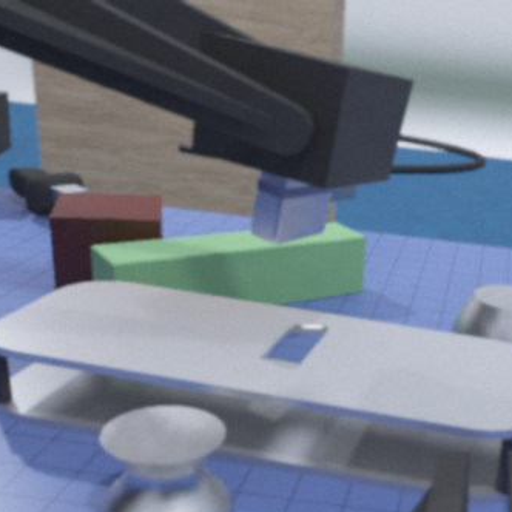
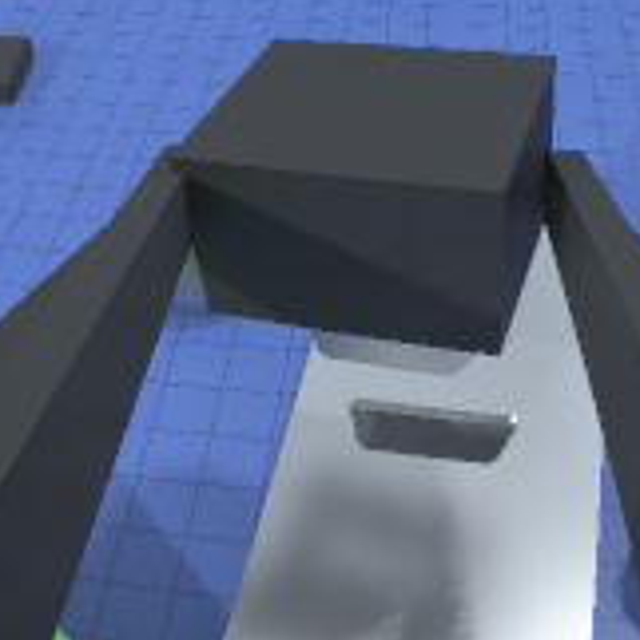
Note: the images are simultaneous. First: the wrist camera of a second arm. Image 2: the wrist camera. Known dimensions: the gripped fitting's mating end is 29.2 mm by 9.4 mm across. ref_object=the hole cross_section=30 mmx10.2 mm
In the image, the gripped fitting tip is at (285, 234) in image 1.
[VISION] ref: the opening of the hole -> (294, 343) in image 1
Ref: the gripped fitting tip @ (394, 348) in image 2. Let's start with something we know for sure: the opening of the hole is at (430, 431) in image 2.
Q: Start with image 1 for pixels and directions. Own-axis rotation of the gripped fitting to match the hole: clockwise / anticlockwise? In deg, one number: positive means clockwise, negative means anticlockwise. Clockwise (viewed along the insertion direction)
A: -8
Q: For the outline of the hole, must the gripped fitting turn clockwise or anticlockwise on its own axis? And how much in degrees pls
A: 8 deg anticlockwise
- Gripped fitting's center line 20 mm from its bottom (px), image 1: (299, 156)
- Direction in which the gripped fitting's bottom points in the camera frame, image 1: [-0.23, 0.92, 0.33]
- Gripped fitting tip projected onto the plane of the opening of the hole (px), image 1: (283, 332)
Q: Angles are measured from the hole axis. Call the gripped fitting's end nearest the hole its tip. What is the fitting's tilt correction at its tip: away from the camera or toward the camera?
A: The tip needs 3° away from the camera.
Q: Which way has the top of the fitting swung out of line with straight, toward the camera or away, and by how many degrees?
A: Away from the camera, 3°
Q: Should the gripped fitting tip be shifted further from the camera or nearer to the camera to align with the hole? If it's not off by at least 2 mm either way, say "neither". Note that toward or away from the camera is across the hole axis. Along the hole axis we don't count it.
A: Nearer
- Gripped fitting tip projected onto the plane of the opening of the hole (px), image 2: (391, 450)
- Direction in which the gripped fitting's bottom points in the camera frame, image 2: [0.11, 0.90, 0.42]
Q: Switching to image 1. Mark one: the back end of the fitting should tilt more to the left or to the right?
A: left
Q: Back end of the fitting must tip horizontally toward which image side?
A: Left
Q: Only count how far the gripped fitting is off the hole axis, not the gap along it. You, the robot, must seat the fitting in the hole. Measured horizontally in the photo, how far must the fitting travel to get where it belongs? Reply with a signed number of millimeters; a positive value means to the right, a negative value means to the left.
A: +3.0 mm
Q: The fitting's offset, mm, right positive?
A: -3.0 mm
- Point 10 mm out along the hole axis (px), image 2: (433, 397)
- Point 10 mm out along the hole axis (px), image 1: (295, 308)
